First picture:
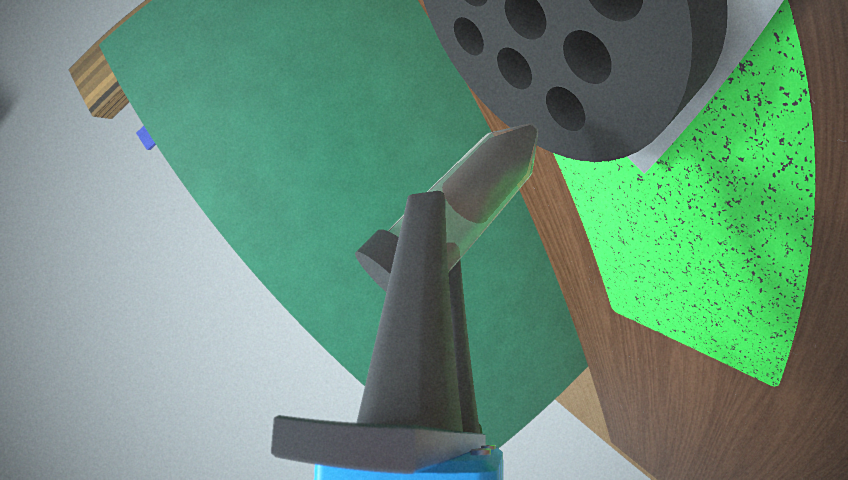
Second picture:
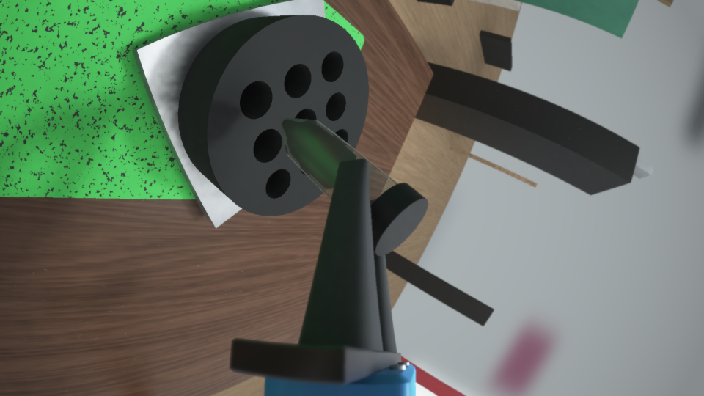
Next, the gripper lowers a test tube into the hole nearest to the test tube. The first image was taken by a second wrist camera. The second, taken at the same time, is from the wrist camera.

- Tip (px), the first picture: (532, 129)
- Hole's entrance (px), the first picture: (565, 109)
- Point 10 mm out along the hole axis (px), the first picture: (553, 117)
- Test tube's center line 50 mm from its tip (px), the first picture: (470, 195)
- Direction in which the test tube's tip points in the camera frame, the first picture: [0.65, -0.69, 0.33]
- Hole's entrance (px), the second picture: (256, 100)
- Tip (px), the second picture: (285, 122)
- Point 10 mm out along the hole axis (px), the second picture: (264, 102)
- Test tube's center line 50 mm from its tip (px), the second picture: (334, 166)
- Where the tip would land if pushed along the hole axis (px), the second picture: (257, 111)
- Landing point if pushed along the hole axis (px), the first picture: (571, 101)
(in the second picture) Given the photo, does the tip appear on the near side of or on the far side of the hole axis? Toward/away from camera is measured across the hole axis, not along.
Far side
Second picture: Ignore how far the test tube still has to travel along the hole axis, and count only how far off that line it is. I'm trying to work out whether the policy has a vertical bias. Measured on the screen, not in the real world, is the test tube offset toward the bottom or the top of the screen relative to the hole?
Bottom
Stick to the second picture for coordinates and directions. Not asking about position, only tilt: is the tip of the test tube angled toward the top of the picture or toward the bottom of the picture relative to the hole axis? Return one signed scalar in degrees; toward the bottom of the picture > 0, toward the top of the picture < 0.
-12
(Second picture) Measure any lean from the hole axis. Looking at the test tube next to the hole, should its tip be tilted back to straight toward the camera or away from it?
Its tip should be tilted back toward the camera.
